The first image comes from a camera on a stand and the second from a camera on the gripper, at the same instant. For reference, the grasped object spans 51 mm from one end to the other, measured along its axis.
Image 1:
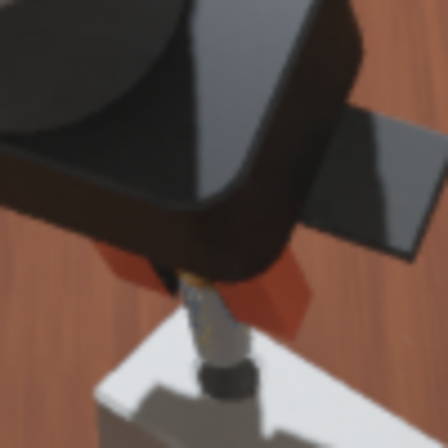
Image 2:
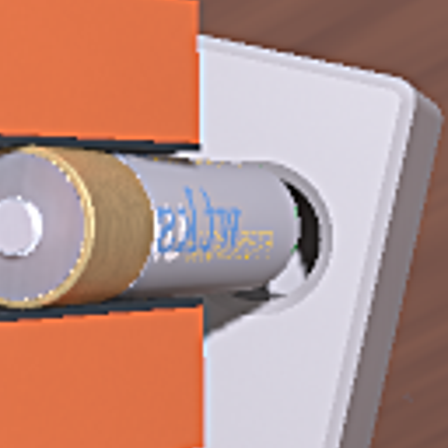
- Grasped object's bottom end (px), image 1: [223, 340]
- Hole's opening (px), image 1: [228, 372]
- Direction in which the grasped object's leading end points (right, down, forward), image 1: [0.09, 0.58, 0.81]
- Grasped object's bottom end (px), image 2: [240, 226]
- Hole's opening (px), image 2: [256, 238]
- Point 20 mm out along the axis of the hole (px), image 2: [224, 240]
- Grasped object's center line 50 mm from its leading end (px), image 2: [18, 226]
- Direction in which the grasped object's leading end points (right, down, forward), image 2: [0.34, -0.02, 0.94]
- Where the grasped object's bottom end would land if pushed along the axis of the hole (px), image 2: [256, 226]
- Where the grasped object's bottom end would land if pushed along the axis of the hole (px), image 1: [223, 369]
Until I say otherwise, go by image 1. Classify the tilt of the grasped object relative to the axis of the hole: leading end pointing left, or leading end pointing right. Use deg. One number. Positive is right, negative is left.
6
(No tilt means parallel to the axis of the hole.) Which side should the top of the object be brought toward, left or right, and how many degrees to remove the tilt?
Right, 6°
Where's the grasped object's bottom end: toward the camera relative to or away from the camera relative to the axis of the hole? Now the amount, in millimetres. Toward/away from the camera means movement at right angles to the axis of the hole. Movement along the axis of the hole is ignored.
Away, 1 mm
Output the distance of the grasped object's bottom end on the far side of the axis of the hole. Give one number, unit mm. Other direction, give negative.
1
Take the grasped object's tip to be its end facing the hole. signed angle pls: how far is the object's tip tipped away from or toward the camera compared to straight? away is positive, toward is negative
+11°
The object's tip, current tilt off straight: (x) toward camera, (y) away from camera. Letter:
y
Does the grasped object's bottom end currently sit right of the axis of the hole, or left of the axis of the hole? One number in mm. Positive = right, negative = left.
-1
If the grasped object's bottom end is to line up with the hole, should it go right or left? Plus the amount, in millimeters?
Right, 1 mm
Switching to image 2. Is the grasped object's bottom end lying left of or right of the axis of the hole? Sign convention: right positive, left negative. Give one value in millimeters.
0
